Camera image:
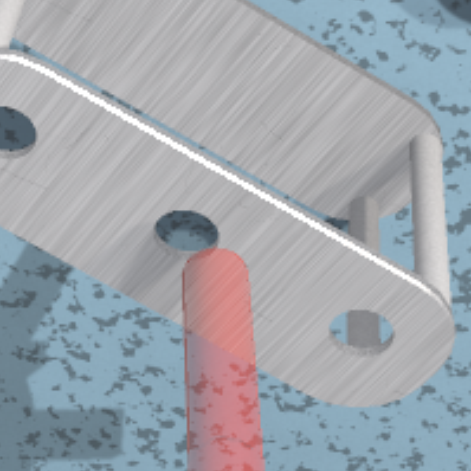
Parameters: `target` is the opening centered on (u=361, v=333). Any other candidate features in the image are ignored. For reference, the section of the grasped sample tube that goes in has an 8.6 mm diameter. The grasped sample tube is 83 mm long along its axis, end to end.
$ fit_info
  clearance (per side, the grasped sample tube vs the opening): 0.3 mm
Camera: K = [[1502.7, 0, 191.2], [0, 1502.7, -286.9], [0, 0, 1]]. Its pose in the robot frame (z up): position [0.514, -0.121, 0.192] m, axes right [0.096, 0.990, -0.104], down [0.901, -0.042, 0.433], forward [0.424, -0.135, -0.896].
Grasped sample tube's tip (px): (214, 268)
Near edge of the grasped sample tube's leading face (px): (215, 247)
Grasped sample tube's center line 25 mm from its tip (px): (224, 447)
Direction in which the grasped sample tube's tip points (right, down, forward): [-0.03, -0.50, 0.87]
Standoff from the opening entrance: 11.4 mm
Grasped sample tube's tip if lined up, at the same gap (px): (360, 401)
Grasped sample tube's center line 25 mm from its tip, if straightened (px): (194, 436)
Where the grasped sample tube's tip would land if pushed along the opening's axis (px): (222, 204)
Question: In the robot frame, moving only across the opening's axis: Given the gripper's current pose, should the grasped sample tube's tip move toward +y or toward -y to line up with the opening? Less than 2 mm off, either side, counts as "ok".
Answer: +y
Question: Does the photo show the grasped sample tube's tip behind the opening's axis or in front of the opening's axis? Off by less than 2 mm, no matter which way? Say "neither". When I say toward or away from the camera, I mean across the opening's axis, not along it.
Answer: In front
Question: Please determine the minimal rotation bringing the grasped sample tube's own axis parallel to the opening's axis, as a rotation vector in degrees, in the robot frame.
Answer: [7, -5, 0]
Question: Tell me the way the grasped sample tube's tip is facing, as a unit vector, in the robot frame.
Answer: [-0.08, -0.13, -0.99]
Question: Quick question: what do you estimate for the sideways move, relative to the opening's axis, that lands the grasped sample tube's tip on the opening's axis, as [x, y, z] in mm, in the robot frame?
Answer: [23.7, 17.5, 0.0]
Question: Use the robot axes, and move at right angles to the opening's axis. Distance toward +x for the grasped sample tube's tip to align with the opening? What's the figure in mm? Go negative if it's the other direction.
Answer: 23.7
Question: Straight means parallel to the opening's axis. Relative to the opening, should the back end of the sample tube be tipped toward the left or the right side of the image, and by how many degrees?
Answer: Toward the left side, 8 degrees
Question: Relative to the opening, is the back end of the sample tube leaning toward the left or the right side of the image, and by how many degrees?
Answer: Toward the right side, 8 degrees
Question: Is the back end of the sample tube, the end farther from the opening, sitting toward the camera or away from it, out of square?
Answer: Away from it
